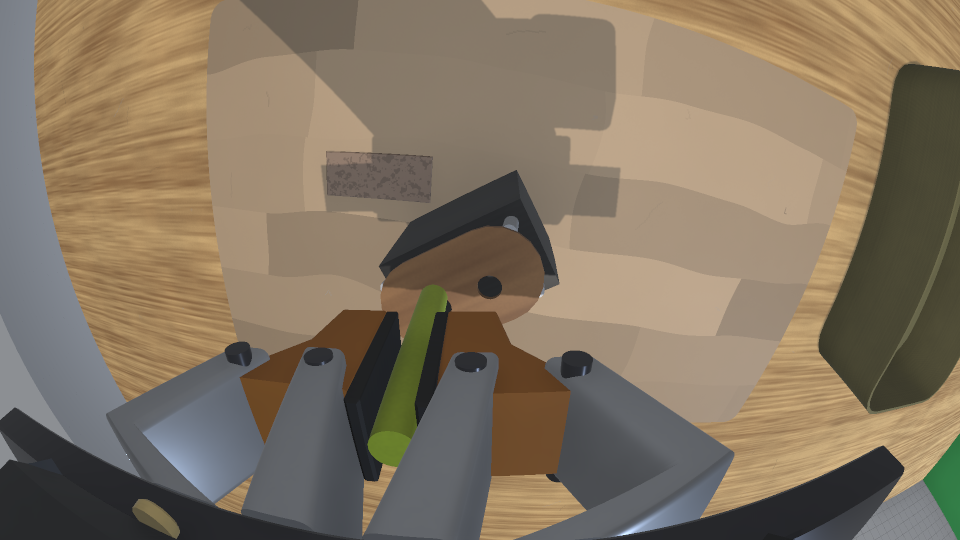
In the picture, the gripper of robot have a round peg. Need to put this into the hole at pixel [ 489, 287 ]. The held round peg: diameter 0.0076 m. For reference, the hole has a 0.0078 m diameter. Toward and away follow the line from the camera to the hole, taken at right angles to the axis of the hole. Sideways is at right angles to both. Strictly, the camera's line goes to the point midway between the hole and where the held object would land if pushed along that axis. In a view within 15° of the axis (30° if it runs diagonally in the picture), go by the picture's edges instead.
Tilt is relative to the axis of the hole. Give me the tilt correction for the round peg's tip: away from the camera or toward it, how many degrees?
Toward the camera, 3.2°

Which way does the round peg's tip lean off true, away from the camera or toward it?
Away

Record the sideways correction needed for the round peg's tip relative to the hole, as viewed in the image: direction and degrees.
Right, 6.8°

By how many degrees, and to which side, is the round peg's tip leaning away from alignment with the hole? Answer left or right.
6.8 degrees, left

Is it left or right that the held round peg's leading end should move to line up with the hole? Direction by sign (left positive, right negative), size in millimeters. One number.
-14

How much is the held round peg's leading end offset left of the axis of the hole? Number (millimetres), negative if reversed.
14
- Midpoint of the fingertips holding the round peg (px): (419, 348)
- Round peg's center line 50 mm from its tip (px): (400, 419)
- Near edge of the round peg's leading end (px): (438, 285)
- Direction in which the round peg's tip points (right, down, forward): [0.00, -0.32, 0.95]
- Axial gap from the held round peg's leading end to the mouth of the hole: 16 mm
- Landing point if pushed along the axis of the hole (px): (445, 277)
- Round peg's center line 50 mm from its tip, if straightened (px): (362, 416)
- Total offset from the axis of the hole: 14 mm
